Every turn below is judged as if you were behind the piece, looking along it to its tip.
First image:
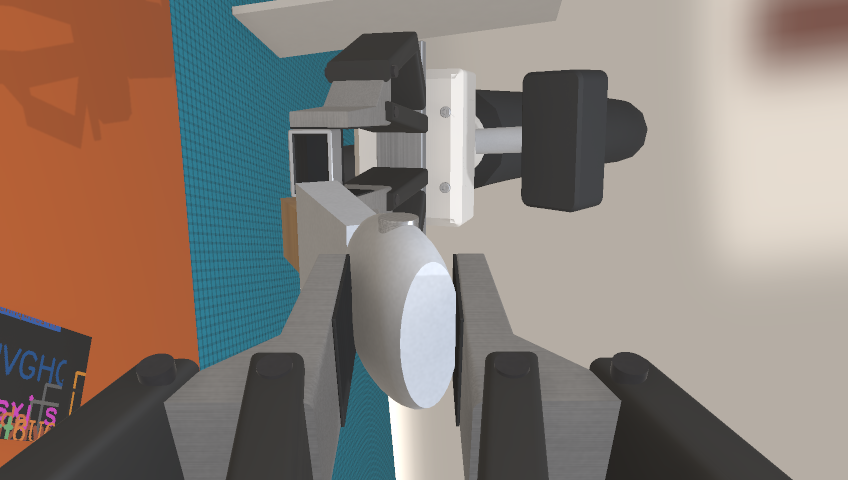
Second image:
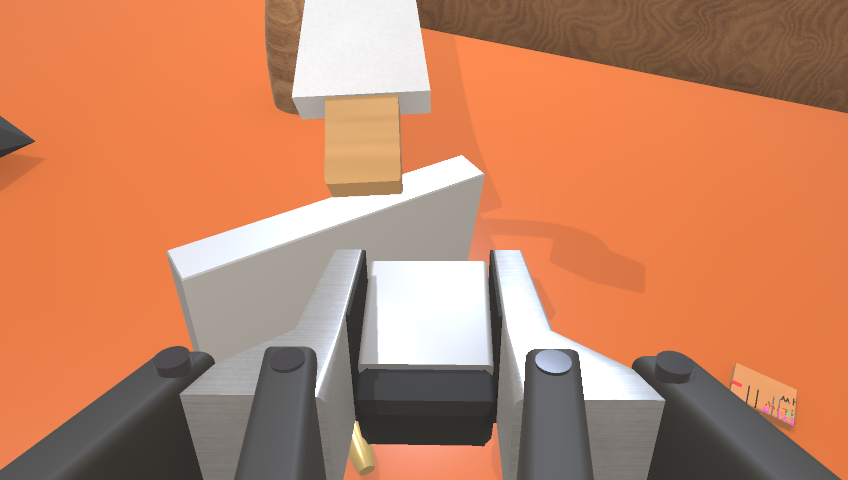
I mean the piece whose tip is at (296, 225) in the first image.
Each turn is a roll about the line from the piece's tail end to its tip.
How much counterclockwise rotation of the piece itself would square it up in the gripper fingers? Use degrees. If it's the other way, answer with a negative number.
0.8
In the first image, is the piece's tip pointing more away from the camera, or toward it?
Away
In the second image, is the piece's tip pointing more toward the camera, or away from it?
Toward
